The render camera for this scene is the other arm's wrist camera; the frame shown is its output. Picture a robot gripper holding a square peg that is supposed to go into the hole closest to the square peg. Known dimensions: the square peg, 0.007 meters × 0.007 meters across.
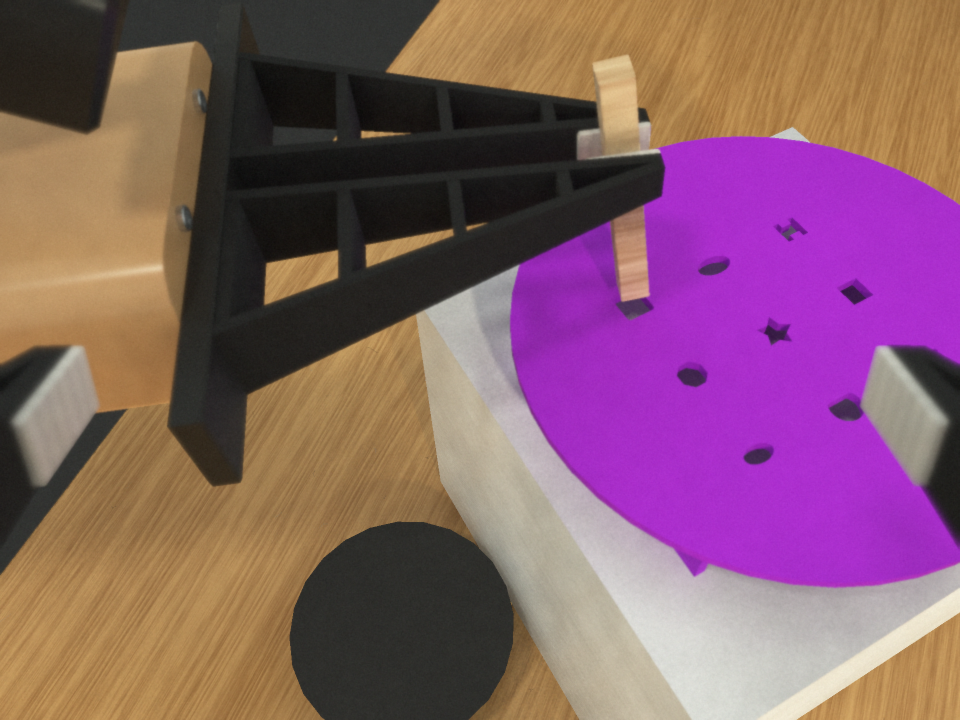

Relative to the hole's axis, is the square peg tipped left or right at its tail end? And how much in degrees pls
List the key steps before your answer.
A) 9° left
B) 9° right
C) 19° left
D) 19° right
Tip at [632, 288]
50 mm back along its center line: [619, 134]
If it were straight, that would be at [661, 131]
The difference has a component of 40.9 px left
At about 4.97 px/mm, that's 40.9 / 4.97 = 8.2 mm
Its tail end leans asin(8.2 / 50) = 9° that way, so its tip points right
Answer: A
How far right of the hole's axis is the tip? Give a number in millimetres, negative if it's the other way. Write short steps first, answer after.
Tip at [632, 288], hole at [633, 303]
Gap along the axis ≈ 5.0 mm
Pushed straight in, it lands at [630, 300]
Its miss has a component of 3.4 px left
Scale that way ≈ 3.98 px/mm
Offset = 3.4 / 3.98 = 0.9 mm
Answer: -0.9
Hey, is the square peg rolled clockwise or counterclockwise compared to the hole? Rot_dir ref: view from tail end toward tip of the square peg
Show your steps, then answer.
Across its tip, its midline runs from [618, 291] to [646, 285]
Matched to the hole, that would run from [621, 295] to [644, 281]
So it's rolled about 23° clockwise
Answer: Clockwise
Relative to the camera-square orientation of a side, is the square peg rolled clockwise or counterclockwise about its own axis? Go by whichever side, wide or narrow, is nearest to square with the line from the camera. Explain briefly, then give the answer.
Across its tip, its midline runs from [618, 291] to [646, 285]
Square to the camera, that would run from [618, 289] to [646, 286]
So it's rolled about 8° counterclockwise
Answer: Counterclockwise
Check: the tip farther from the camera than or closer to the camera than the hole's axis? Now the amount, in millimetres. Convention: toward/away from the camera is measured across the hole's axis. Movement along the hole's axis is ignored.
Farther, 0.8 mm
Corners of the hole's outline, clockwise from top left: [611, 299], [637, 287], [655, 308], [629, 321]
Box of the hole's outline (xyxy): [611, 287, 655, 321]
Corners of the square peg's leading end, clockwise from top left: [616, 280], [643, 274], [649, 296], [621, 301]
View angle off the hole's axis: 39°
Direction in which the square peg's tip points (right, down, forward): [0.20, 0.56, 0.80]
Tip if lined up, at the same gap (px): [635, 291]
